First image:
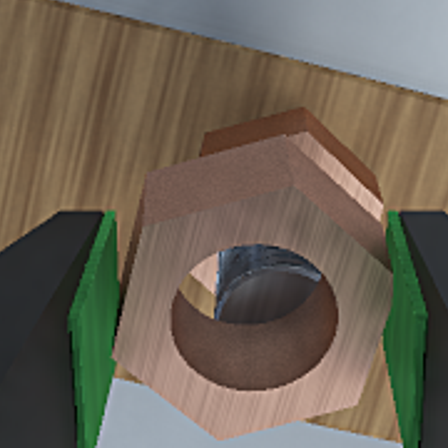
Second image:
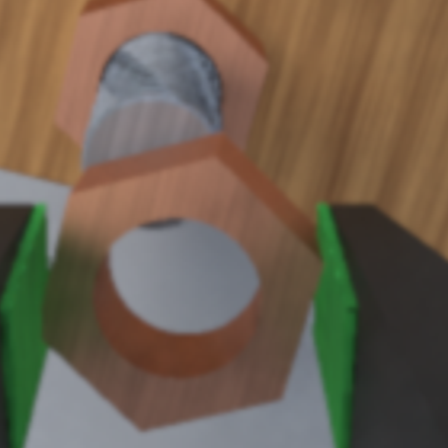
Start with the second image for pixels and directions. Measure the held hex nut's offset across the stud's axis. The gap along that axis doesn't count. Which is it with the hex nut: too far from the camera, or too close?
Too far from the camera, 9.7 mm.
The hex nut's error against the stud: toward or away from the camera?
Away
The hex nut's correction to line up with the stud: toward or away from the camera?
Toward
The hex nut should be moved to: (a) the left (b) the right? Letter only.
a
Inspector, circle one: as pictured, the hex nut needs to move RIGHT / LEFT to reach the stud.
Left
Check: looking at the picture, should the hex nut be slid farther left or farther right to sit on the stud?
Farther left
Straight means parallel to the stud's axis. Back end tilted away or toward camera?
toward
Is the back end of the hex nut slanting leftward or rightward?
It slants leftward.
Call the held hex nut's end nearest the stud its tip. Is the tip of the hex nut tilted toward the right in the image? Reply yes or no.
yes
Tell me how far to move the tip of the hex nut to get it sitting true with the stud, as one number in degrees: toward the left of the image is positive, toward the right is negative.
4°
